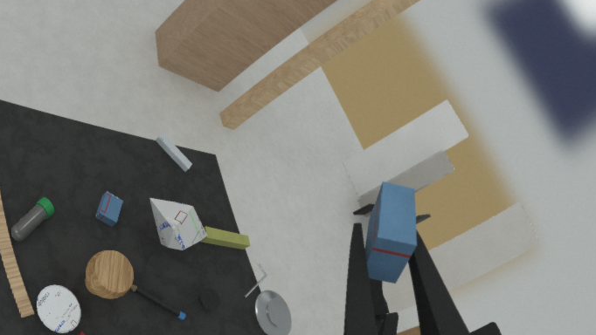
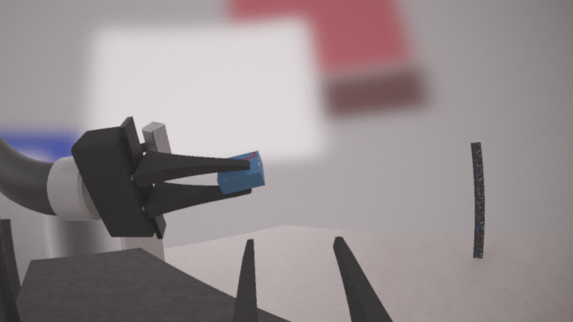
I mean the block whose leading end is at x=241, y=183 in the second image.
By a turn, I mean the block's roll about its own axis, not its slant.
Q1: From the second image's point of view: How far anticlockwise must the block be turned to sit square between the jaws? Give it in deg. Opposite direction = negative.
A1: -12
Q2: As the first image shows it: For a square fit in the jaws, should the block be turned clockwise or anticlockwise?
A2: Anticlockwise
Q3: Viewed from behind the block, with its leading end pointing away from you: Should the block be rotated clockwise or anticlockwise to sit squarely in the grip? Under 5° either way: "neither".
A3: Anticlockwise
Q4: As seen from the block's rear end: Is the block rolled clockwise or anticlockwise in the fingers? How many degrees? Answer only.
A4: Clockwise, 12°
